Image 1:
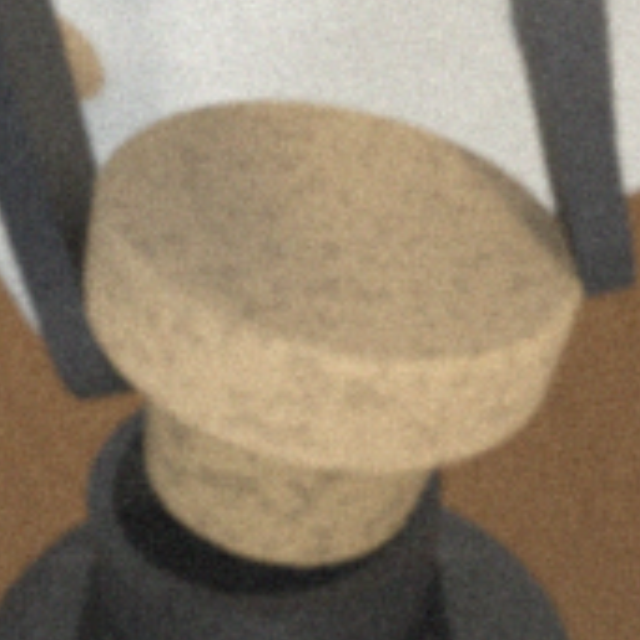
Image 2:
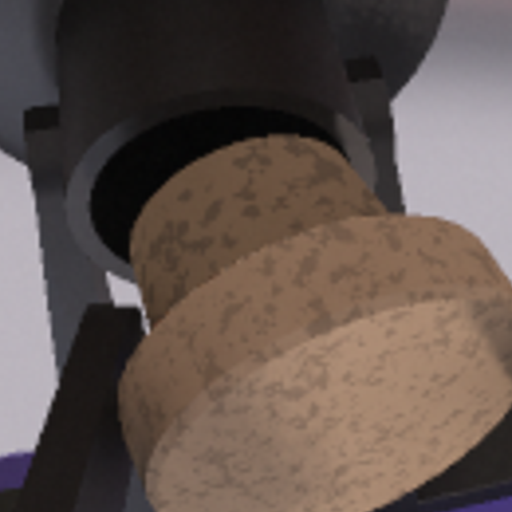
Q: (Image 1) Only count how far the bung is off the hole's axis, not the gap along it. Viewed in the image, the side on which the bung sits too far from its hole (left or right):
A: Right
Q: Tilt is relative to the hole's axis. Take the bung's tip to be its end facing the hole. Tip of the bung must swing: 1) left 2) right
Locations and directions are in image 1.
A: 2
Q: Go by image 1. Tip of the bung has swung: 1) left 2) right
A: 1
